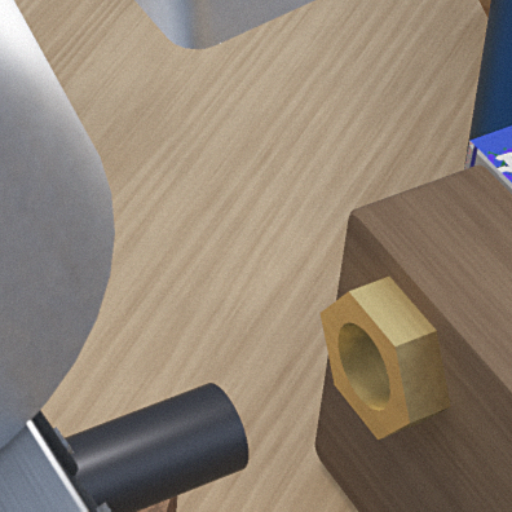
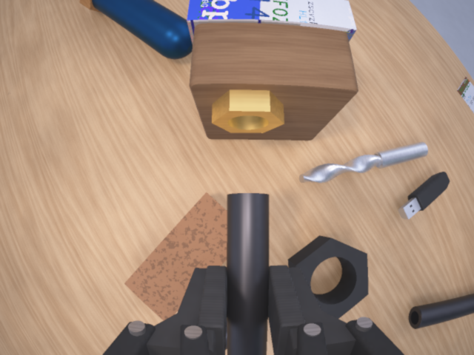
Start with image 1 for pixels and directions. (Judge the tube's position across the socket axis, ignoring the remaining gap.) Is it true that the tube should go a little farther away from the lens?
No
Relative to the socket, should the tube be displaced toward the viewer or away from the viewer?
Toward the viewer
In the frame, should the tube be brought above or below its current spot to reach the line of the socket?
Above
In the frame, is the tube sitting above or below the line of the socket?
Below
